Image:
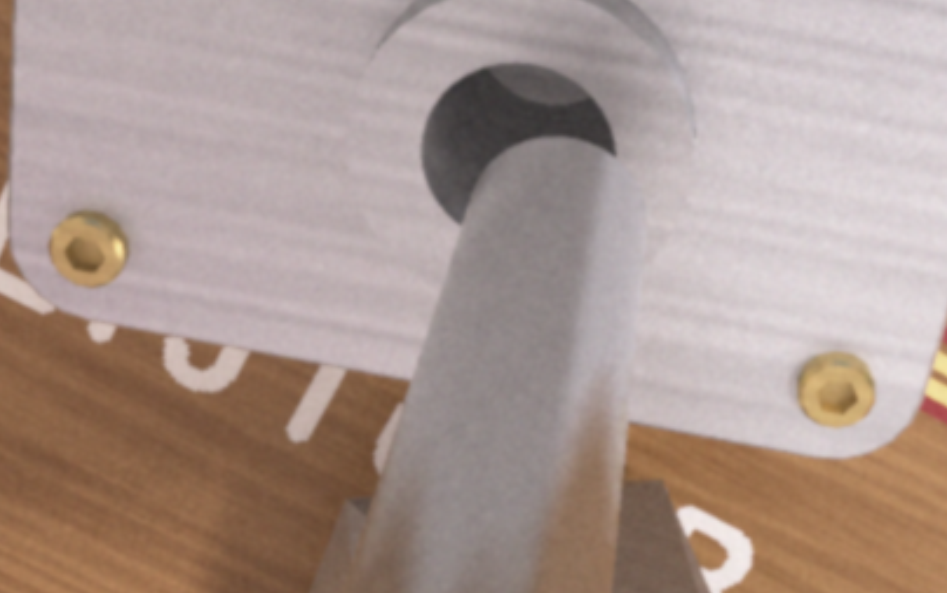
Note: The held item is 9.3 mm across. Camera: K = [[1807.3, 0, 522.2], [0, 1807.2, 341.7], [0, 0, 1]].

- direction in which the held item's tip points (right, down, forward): [0.10, -0.46, 0.88]
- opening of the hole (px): (518, 156)
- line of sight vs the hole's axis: 22°
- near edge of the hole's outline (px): (539, 65)
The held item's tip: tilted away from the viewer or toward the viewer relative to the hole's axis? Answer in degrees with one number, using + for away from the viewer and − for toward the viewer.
0
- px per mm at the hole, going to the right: 17.8
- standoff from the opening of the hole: 9 mm
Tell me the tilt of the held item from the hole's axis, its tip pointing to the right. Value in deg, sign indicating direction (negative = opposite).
0
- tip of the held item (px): (557, 221)
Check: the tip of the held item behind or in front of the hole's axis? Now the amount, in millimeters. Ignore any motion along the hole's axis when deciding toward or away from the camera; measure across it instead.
in front, 1 mm
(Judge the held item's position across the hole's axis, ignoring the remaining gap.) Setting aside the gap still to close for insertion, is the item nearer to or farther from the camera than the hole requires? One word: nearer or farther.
nearer
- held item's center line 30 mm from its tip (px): (490, 543)
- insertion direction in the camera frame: [0.10, -0.46, 0.88]
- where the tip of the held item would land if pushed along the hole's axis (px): (570, 158)
